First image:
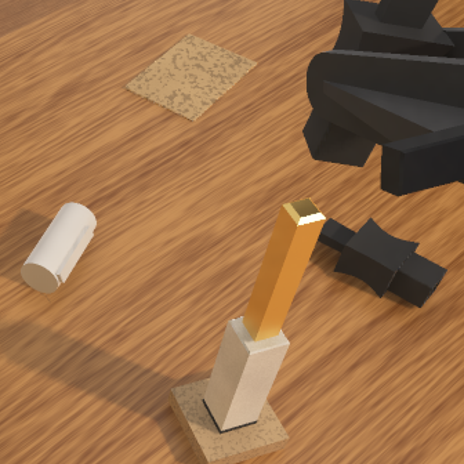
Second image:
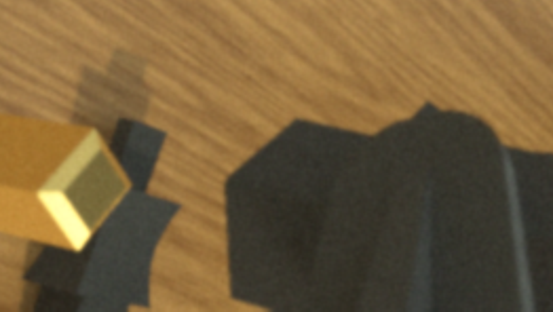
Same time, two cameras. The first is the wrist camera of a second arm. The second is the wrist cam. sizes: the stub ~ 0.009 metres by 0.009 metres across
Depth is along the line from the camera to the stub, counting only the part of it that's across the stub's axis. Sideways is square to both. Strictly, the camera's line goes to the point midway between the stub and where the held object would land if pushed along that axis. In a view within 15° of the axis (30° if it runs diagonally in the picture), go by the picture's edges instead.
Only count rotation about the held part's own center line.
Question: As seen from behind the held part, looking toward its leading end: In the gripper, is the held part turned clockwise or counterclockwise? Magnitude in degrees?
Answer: clockwise, 21 degrees
